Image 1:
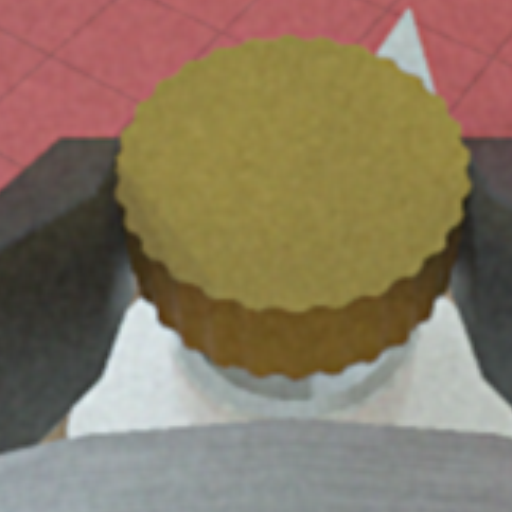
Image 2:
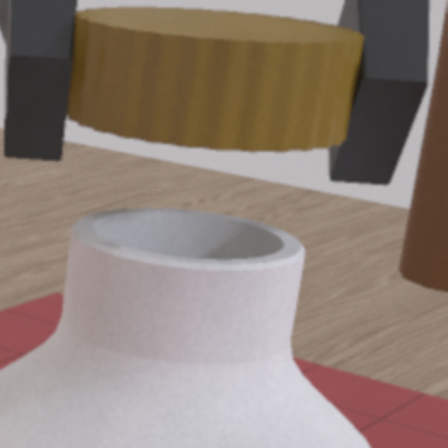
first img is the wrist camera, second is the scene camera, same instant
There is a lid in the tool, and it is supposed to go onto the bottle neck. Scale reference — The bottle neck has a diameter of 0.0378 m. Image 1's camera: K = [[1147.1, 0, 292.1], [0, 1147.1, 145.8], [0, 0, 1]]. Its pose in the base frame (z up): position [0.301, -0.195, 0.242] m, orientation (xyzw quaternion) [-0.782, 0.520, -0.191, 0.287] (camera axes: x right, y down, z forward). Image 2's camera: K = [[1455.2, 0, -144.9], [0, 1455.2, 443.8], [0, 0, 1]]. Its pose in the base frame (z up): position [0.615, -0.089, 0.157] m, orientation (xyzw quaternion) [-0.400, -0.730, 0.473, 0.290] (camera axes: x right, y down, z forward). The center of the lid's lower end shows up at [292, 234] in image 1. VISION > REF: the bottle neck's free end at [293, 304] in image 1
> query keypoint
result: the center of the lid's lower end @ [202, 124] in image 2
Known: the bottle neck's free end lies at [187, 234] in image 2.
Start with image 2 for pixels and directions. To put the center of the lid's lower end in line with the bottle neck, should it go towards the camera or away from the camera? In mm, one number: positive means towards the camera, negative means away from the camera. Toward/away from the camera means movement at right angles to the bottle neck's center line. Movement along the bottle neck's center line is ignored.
0
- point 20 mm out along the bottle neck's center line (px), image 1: [293, 223]
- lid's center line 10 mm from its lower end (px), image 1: [292, 188]
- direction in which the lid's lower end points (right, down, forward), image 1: [0.01, 0.65, 0.76]
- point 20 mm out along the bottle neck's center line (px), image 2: [203, 111]
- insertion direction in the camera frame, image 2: [-0.04, 0.92, 0.39]
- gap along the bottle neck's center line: 18 mm
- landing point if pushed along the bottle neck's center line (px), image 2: [187, 233]
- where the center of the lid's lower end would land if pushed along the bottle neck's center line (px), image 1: [292, 306]
